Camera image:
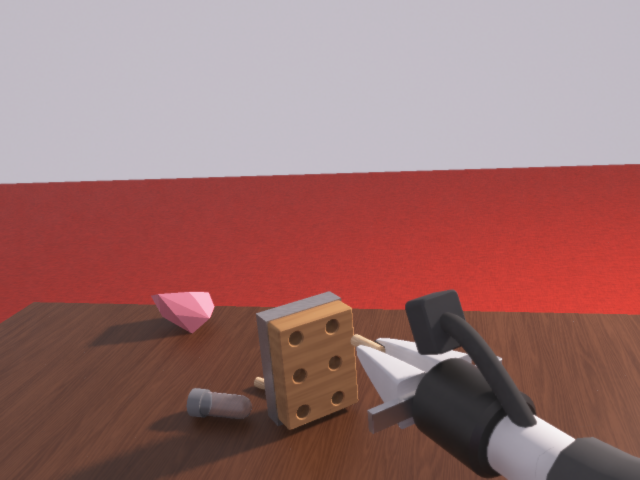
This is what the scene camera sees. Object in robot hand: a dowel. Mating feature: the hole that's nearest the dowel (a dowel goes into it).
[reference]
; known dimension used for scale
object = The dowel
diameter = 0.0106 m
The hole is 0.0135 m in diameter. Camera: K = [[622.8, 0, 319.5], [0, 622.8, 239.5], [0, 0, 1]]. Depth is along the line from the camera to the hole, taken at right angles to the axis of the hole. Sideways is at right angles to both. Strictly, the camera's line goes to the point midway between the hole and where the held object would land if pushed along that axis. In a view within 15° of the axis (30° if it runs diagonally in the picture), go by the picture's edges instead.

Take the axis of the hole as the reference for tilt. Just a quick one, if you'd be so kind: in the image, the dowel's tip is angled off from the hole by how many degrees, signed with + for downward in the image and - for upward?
+4°

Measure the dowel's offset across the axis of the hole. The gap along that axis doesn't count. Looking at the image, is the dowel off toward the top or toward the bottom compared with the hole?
It's off toward the top of the image.

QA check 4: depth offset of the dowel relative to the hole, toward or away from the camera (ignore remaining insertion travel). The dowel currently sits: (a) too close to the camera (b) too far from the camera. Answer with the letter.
a
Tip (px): (355, 340)
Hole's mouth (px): (332, 326)
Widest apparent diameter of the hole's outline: 15 px
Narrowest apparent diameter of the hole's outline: 11 px
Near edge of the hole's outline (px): (327, 323)
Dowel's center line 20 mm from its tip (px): (368, 346)
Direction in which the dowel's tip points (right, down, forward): [-0.48, -0.12, 0.87]
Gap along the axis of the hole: 0.0402 m
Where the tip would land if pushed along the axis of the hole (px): (331, 324)
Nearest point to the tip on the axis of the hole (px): (356, 342)
